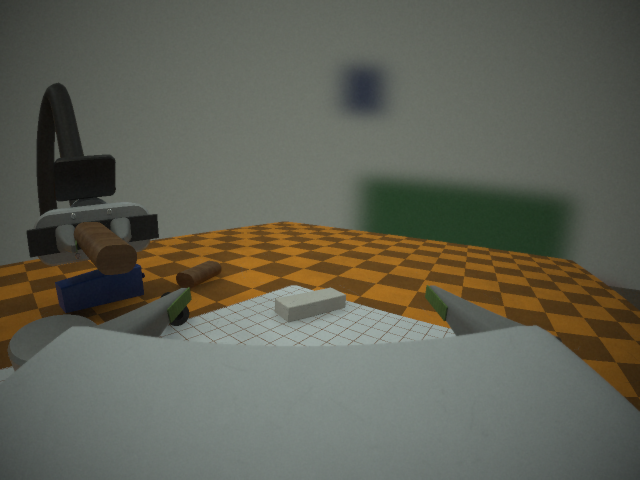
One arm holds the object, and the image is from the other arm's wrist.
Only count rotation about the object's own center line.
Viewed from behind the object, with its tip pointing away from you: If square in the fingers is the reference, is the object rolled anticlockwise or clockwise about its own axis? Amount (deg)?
anticlockwise, 9°
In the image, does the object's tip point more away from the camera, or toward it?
toward
